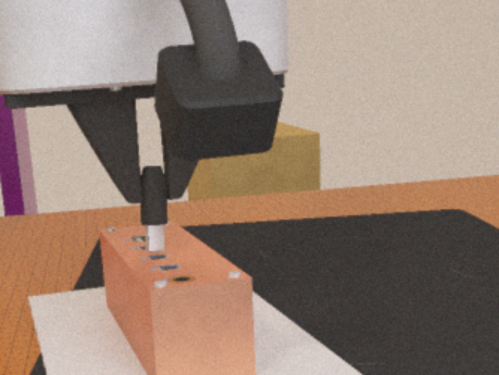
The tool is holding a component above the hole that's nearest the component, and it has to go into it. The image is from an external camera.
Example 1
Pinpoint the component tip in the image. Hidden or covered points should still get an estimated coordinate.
(155, 250)
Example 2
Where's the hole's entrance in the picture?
(158, 256)
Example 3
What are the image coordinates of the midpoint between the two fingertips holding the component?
(154, 200)
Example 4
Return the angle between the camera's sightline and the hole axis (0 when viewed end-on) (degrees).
77
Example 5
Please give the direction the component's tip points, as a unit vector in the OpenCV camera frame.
[0.04, 0.99, 0.11]
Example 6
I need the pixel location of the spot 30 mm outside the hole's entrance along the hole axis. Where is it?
(153, 191)
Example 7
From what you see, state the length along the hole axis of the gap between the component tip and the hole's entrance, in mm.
1.9
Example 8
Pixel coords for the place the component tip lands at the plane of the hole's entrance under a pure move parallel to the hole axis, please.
(155, 254)
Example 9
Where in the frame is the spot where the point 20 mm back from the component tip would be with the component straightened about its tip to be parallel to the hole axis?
(152, 208)
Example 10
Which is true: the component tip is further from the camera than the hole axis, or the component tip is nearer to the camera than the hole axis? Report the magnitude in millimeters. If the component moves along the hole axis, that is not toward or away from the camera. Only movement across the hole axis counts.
Hard to tell from this view: somewhere between 1.0 mm nearer and 12.0 mm further. I'd look again from closer, or from another side.
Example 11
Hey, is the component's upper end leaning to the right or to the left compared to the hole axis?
right
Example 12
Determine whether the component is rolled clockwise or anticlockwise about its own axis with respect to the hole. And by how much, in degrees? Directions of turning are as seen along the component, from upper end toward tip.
Hard to tell from this view: somewhere between 21 deg clockwise and 19 deg anticlockwise. I'd look again from closer, or from another side.
